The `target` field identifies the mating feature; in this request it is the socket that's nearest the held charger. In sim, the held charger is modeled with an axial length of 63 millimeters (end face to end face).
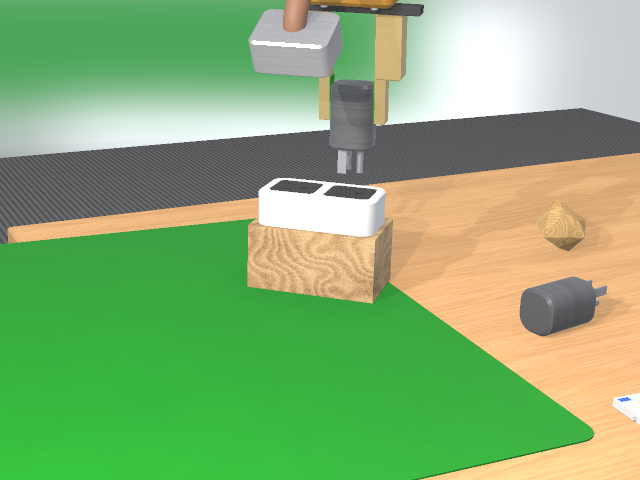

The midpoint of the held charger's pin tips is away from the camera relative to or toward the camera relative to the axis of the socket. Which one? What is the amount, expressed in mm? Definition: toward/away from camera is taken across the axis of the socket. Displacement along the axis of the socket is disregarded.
Can't tell exactly from this view: probably between 5.0 mm toward and 7.0 mm away. A closer look or another angle would help.
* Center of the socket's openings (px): [350, 192]
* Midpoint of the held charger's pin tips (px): [351, 172]
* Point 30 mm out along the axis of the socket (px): [352, 151]
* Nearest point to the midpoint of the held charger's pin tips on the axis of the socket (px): [351, 172]
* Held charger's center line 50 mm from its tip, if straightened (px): [353, 102]
